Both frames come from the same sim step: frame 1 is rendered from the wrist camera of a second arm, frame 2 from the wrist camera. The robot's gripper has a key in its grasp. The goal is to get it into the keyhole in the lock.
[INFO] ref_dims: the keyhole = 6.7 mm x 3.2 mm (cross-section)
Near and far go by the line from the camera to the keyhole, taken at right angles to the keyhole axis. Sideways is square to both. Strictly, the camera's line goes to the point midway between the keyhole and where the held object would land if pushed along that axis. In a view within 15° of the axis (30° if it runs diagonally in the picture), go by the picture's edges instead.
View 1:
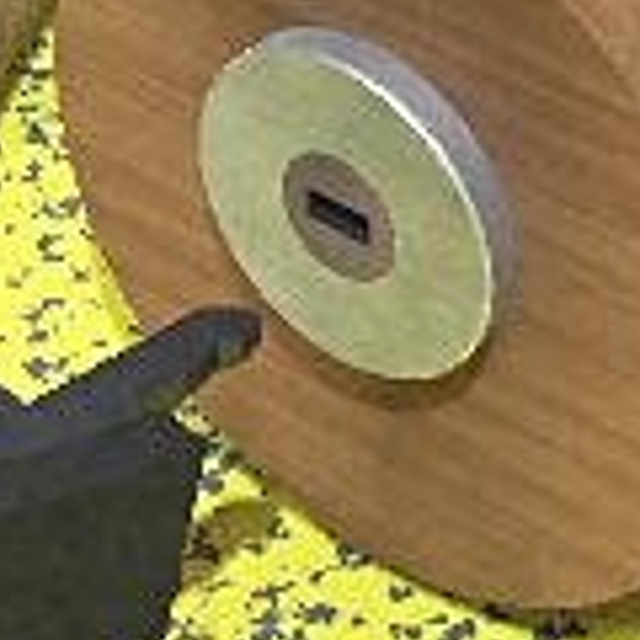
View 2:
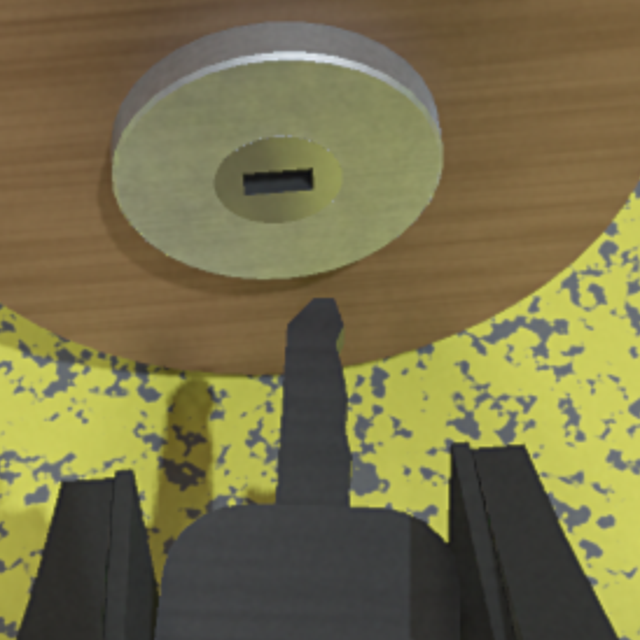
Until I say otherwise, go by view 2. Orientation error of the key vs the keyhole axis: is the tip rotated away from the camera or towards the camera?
Away

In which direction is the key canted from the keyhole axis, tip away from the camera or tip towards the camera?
Away

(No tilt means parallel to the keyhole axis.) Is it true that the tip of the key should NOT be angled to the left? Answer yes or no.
no

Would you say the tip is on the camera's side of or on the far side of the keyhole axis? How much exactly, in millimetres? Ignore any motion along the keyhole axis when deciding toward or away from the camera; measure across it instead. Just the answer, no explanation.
Far side, 0.3 mm

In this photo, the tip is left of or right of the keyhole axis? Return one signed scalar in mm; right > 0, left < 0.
+3.1

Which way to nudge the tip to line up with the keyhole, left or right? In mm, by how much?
Left, 3.1 mm
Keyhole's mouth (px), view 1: (338, 217)
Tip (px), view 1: (253, 324)
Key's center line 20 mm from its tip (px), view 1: (64, 429)
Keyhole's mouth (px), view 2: (278, 181)
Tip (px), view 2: (324, 307)
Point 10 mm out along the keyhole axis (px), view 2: (285, 266)
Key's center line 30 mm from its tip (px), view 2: (309, 610)
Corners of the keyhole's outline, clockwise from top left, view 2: (242, 173), (313, 167), (314, 189), (244, 195)
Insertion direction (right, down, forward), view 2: [-0.07, -0.89, 0.45]
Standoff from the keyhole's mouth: 14.8 mm
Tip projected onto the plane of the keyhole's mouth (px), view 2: (311, 180)
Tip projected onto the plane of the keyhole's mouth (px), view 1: (368, 234)

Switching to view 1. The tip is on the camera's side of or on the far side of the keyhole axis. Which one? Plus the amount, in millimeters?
Camera's side, 1.8 mm

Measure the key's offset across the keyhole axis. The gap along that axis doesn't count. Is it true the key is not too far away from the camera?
Yes
